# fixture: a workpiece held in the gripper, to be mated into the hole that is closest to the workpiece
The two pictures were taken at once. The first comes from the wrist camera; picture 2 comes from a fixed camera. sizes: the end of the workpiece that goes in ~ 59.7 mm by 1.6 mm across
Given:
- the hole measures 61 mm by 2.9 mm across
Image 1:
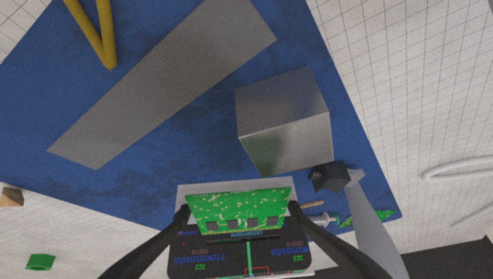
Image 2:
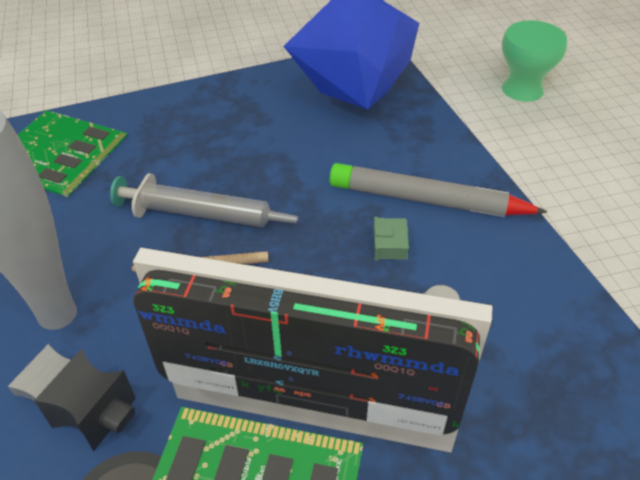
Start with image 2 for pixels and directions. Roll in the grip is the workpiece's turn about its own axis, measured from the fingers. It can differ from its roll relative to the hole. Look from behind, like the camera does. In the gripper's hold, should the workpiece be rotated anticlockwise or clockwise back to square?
It should be rotated clockwise by 2.2 degrees.
